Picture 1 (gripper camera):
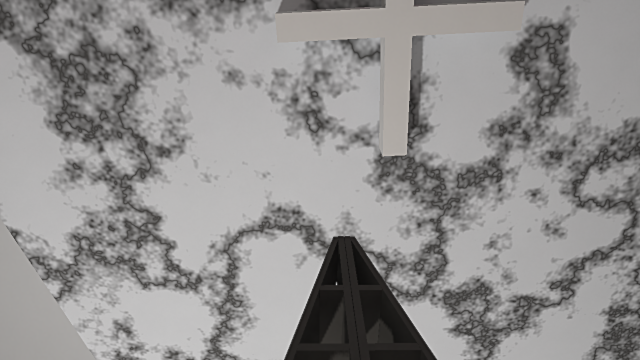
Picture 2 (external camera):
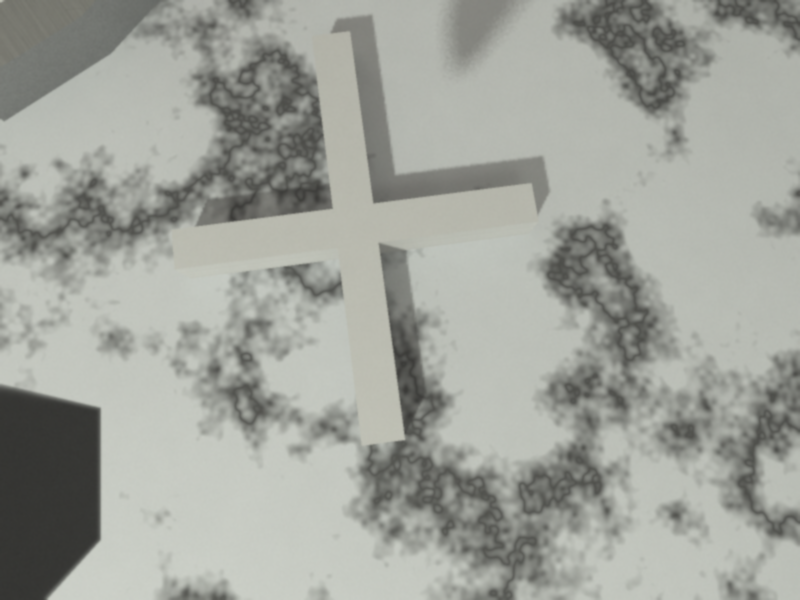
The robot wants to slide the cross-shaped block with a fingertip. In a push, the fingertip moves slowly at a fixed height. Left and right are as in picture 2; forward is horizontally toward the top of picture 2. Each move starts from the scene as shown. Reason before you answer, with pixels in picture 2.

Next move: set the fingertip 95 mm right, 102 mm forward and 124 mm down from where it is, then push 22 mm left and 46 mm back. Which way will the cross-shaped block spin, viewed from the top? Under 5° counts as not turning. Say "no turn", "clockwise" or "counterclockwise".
Center of mass: [357, 231]
Path: [530, 154] to [474, 270]
Looking along the push, its line passes 46 mm left of the center of mass.
Pushing on the left turns it clockwise.
Answer: clockwise

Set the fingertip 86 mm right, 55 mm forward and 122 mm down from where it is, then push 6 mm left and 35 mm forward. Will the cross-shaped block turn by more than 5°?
Center of mass: [357, 231]
Path: [511, 273] to [492, 183]
Looking along the push, its line passes 53 mm right of the center of mass.
Pushing on the right turns it counterclockwise.
Answer: Yes.
